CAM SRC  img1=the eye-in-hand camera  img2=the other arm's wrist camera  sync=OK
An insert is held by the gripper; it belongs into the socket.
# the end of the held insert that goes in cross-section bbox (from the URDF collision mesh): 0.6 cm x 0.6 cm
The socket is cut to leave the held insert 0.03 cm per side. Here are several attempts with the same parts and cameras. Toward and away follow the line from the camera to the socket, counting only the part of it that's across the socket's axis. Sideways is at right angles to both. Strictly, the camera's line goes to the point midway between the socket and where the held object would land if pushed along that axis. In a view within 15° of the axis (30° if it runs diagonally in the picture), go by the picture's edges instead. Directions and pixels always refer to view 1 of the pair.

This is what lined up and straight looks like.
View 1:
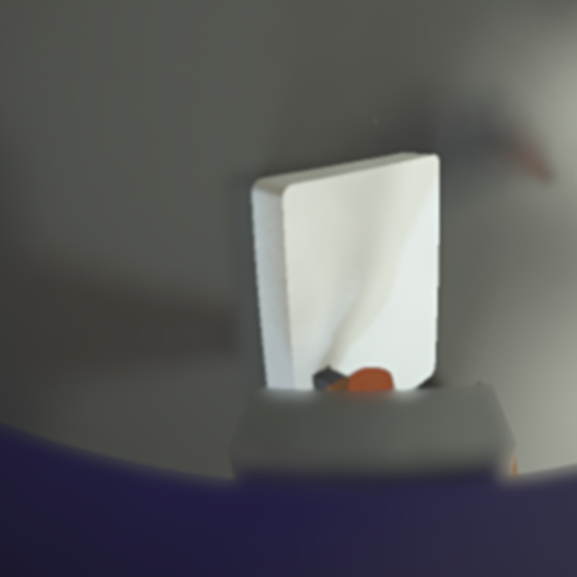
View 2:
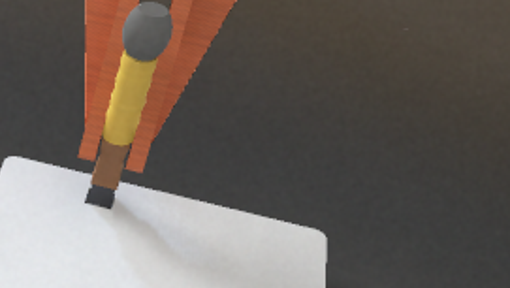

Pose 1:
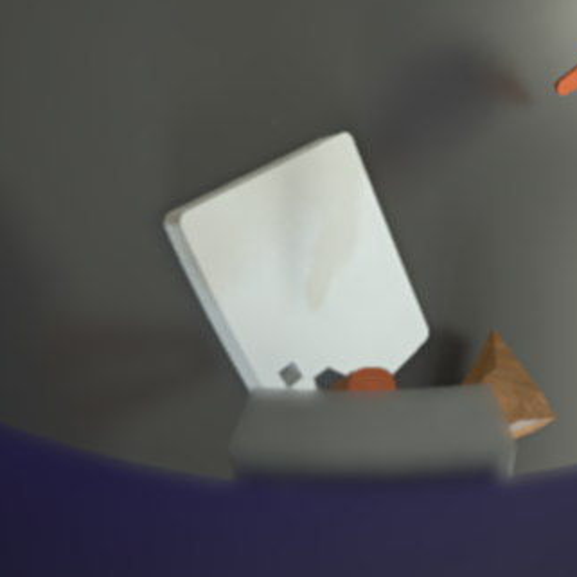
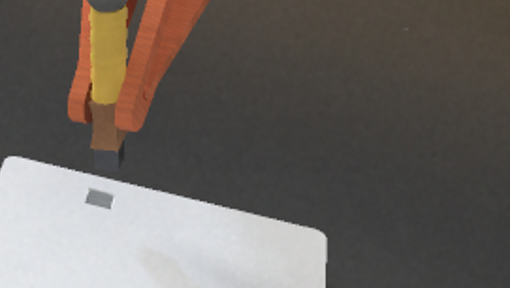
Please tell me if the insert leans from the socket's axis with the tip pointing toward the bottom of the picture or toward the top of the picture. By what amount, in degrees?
up, 7.5°
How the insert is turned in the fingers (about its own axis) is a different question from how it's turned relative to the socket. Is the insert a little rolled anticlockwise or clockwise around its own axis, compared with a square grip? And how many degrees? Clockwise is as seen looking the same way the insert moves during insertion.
anticlockwise, 9.5°
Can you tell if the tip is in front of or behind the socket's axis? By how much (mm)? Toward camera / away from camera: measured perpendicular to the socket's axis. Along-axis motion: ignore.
behind, 1 mm
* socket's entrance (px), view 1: (291, 374)
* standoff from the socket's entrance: 12 mm
